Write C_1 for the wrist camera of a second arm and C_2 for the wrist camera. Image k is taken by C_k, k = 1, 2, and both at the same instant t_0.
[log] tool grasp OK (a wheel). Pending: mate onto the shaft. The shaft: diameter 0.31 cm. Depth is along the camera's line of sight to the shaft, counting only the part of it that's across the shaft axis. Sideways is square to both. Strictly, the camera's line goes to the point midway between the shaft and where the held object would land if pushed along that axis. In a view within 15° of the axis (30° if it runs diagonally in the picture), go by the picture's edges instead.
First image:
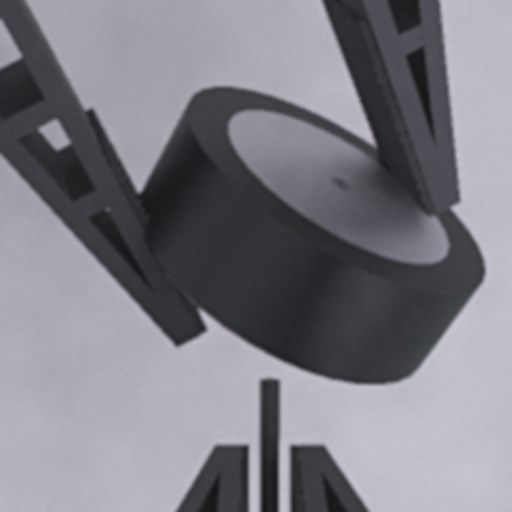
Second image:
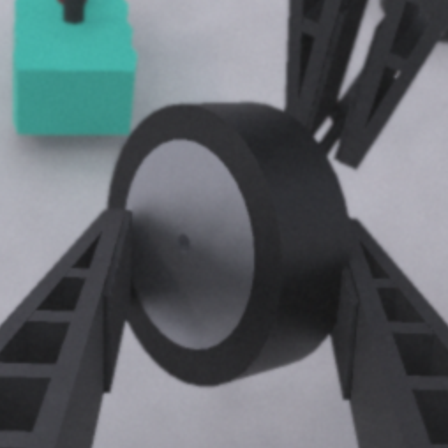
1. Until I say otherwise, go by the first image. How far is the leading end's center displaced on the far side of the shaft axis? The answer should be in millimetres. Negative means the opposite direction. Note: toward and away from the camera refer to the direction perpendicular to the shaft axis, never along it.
0
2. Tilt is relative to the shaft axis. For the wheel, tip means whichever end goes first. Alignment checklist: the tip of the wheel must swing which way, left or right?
right
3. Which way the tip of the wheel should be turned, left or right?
It should be turned to the right.
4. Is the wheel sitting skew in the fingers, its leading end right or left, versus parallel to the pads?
left
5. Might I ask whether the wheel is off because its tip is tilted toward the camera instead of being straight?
No
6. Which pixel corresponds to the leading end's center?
[282, 275]
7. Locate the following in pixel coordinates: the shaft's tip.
[269, 380]
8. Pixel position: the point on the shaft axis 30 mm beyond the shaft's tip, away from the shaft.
[270, 176]
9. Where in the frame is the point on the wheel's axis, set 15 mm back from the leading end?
[334, 193]
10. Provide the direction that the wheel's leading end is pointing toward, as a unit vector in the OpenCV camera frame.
[-0.47, 0.76, 0.45]
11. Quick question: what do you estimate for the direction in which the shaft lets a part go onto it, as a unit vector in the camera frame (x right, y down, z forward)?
[0.00, 0.98, 0.18]
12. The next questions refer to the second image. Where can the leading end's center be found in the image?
[255, 232]
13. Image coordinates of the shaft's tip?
[299, 184]
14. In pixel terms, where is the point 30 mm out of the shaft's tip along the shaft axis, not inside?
[228, 288]
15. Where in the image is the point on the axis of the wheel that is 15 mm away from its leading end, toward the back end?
[191, 242]
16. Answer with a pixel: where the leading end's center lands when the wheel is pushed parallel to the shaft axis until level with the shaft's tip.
[291, 181]
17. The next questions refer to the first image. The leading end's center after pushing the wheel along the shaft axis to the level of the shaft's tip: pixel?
[281, 379]
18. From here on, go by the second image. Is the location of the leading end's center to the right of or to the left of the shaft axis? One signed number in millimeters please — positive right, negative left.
-2
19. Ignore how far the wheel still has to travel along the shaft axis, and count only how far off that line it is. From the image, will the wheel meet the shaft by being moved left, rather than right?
No
